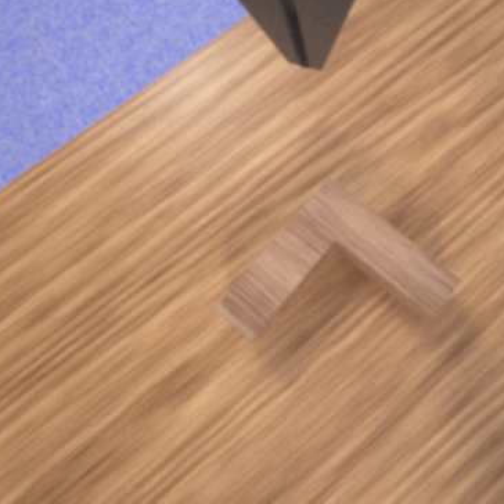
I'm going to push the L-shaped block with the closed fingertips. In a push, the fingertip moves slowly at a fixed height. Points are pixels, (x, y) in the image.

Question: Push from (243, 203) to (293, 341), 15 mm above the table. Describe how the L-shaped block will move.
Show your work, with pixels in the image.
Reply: In the image, it goes mostly down.
The center of mass is at (335, 261).
The push's line passes left of the center of mass.
Pushing down, left of the center of mass, turns it counterclockwise.
Answer: It slides, and turns counterclockwise by about 45° (seen from above).
